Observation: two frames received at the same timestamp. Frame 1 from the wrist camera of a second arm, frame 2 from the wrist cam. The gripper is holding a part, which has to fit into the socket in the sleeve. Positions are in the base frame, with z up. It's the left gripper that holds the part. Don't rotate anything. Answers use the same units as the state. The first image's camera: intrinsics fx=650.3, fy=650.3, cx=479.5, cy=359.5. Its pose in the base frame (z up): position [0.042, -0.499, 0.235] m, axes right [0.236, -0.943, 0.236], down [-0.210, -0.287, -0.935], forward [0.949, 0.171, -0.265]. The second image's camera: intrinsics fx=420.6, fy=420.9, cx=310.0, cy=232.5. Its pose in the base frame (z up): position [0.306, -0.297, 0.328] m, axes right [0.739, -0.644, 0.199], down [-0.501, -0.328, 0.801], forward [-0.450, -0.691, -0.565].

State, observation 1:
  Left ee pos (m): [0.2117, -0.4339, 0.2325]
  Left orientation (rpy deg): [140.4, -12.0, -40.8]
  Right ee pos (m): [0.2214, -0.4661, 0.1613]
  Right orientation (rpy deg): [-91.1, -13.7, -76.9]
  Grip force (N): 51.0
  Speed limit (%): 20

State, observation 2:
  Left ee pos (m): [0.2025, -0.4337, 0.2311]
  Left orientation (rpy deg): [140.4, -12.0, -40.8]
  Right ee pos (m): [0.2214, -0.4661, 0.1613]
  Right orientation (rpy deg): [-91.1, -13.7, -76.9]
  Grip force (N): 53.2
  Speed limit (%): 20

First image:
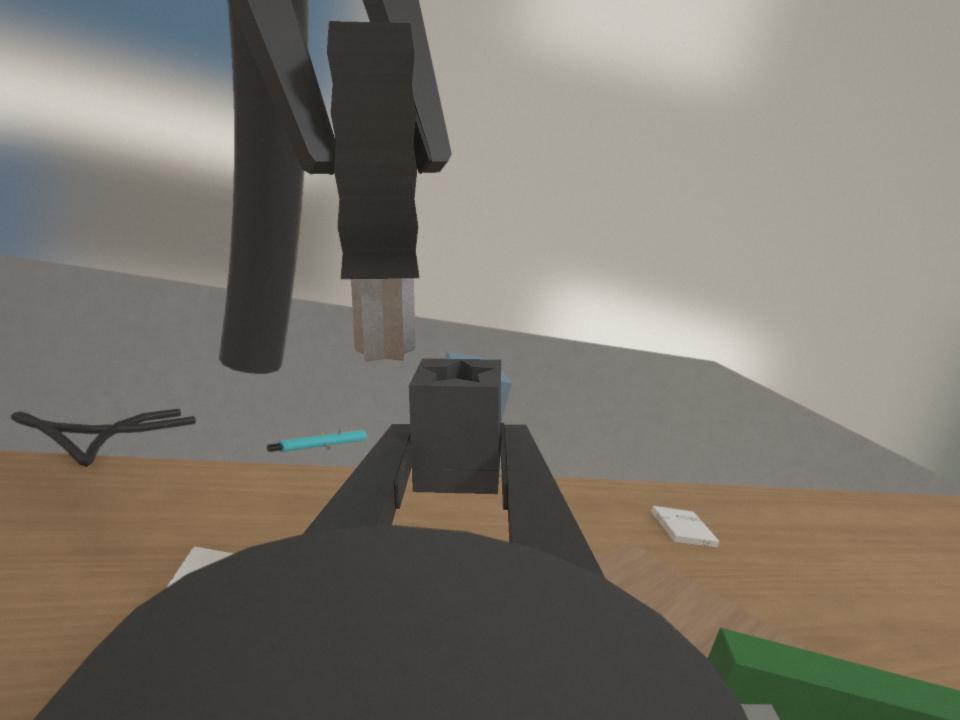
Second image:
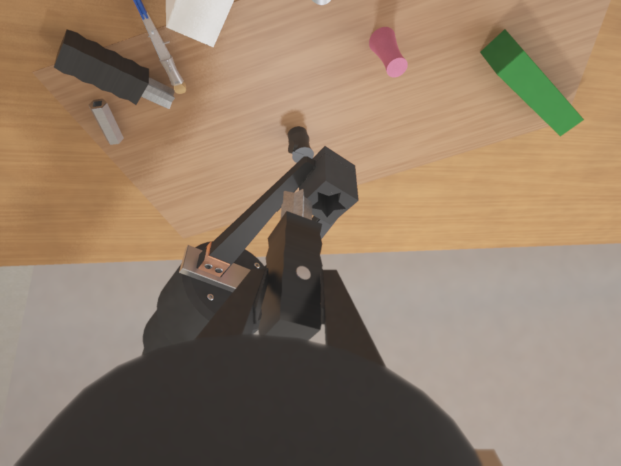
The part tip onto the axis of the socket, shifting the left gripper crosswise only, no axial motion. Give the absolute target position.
[0.2095, -0.4519, 0.2359]

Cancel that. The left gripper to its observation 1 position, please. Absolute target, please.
[0.2117, -0.4339, 0.2325]
